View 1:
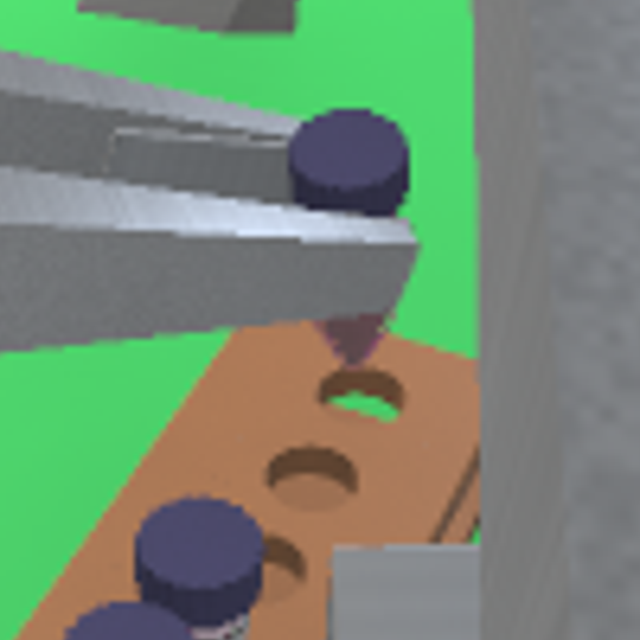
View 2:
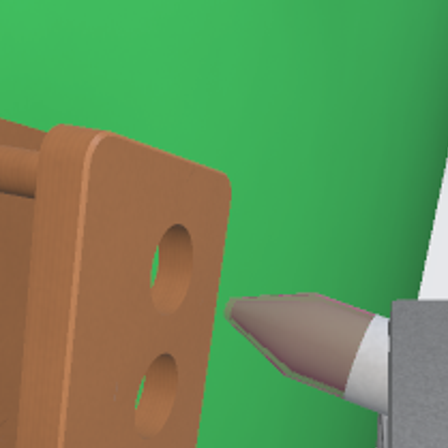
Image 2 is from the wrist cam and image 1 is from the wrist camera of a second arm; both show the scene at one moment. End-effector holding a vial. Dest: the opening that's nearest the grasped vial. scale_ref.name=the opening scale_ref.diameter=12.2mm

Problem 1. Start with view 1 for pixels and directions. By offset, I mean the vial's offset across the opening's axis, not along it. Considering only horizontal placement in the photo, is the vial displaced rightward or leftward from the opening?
It's displaced leftward.

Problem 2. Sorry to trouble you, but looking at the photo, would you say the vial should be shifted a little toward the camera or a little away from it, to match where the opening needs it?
away

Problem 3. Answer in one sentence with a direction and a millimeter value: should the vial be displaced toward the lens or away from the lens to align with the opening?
It should be displaced 3.0 mm away from the lens.

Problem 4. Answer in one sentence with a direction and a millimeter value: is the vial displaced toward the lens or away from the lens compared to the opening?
It is displaced 3.0 mm toward the lens.

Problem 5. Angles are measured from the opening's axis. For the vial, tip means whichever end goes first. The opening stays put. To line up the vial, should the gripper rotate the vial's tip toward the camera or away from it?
Rotate the tip 8° toward the camera.

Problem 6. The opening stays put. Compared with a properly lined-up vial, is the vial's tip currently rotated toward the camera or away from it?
The tip is rotated 8° away from the camera.

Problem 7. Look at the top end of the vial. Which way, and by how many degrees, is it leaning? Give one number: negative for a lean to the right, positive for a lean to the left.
+4°
